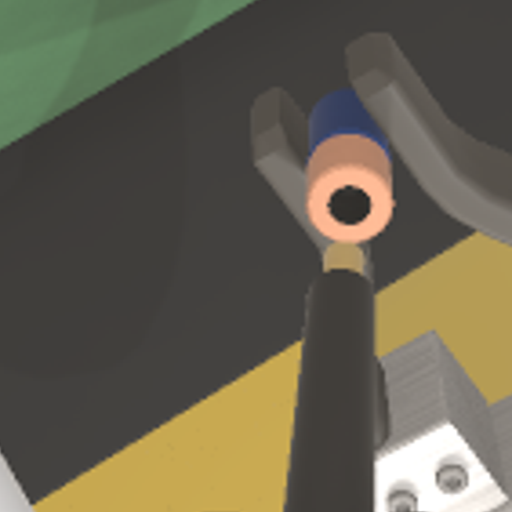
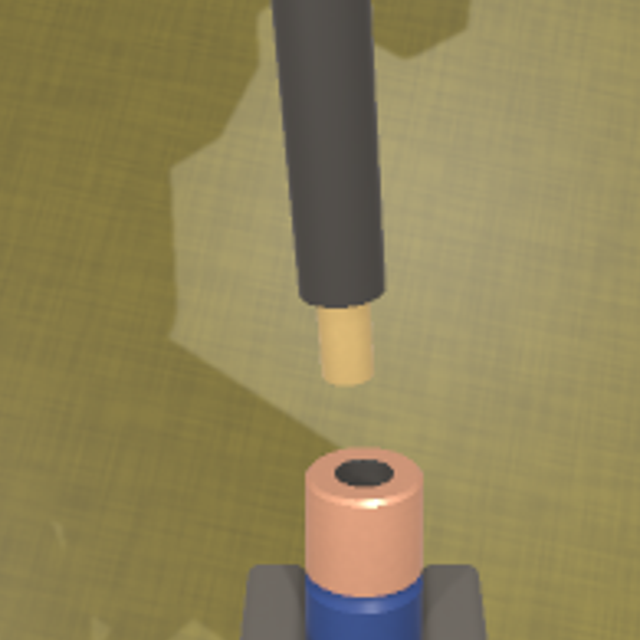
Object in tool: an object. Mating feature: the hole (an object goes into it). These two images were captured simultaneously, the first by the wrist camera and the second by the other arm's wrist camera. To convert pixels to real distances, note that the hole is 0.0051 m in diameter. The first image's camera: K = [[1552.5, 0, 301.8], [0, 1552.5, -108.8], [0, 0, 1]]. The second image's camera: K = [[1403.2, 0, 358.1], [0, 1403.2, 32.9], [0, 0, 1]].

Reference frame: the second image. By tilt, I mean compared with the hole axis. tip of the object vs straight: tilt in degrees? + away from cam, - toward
+2.3°
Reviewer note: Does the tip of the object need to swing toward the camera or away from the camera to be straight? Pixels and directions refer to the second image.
The tip needs to swing 2.3° toward the camera.
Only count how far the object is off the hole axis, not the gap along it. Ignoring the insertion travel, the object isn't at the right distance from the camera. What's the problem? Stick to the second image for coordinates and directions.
It's too close to the camera.
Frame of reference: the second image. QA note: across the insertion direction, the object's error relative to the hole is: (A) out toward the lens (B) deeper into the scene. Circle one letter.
A
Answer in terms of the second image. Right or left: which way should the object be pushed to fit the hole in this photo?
It should be pushed to the right.
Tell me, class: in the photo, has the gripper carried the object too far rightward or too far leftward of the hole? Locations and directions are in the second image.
It has carried it too far leftward.
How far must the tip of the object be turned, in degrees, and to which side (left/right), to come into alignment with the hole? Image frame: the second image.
3.9 degrees, left
